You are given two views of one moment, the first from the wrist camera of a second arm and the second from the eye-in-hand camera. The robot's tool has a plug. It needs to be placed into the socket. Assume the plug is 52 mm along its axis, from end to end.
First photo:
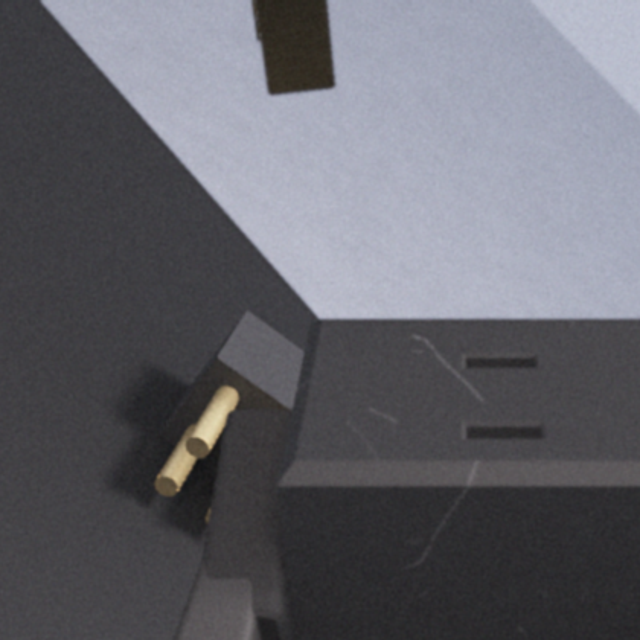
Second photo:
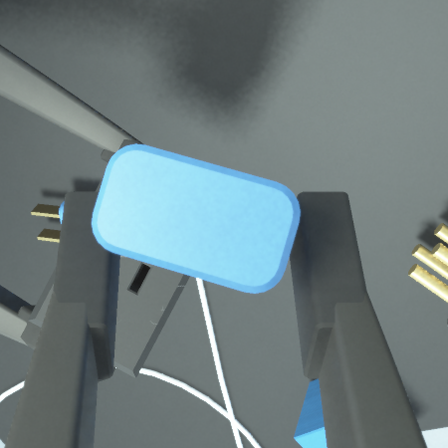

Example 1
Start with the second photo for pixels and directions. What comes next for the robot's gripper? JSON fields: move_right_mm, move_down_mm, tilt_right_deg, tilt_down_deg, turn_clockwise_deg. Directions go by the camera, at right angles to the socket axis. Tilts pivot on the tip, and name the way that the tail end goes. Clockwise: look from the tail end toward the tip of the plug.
{"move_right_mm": -24.0, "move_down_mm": 10.0, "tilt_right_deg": 4, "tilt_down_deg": 4, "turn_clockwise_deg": 12}

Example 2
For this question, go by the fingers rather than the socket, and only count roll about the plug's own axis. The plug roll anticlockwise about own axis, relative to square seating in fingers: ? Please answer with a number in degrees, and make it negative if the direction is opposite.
-16.5
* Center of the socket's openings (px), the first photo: [501, 393]
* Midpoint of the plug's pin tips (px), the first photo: [294, 63]
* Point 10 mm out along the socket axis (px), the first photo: [503, 303]
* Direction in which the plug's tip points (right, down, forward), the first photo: [0.02, 0.75, 0.66]
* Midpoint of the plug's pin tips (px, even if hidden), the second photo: [217, 228]
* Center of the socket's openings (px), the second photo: [116, 265]
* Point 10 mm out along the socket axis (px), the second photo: [111, 269]
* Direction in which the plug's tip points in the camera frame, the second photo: [0.11, 0.05, 0.99]
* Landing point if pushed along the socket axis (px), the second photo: [216, 224]
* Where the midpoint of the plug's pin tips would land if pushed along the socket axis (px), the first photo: [314, 312]

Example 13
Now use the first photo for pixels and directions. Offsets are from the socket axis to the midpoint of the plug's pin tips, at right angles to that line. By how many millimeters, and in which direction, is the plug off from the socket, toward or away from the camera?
17.7 mm away from the camera

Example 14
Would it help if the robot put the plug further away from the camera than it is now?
No
